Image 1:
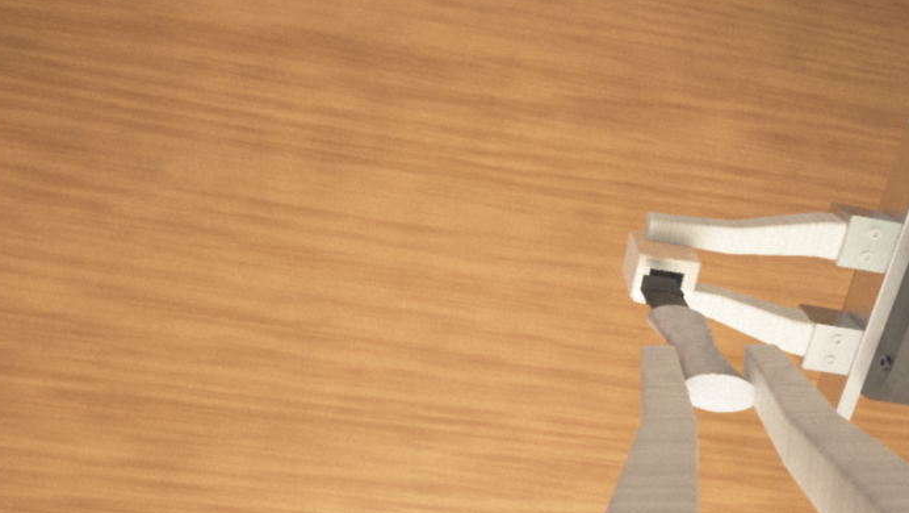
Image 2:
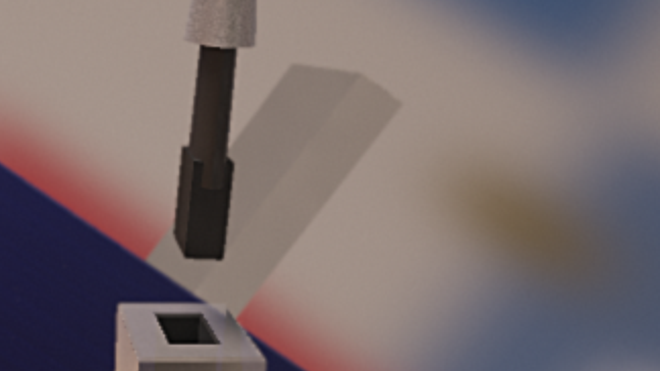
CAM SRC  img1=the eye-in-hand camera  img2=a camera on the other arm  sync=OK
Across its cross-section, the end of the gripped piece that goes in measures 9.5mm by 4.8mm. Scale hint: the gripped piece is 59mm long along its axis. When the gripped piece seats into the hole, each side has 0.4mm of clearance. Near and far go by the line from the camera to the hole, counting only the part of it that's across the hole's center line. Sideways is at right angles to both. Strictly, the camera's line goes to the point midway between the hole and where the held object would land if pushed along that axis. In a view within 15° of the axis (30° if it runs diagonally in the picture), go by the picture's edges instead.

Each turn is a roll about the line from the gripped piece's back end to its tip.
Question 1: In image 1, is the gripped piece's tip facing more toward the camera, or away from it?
away
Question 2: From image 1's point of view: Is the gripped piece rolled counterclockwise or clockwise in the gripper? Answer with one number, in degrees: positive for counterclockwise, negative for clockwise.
-13
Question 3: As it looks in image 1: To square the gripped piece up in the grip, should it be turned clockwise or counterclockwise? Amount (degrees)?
counterclockwise, 13°
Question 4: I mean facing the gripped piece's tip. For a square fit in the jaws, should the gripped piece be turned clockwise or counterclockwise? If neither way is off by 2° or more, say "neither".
clockwise
